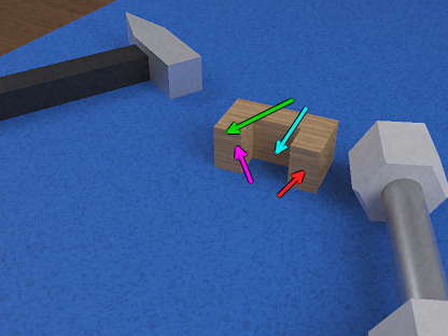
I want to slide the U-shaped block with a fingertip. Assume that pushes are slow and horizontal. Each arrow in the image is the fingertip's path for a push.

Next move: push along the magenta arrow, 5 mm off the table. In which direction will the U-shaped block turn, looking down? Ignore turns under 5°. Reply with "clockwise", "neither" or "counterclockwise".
clockwise
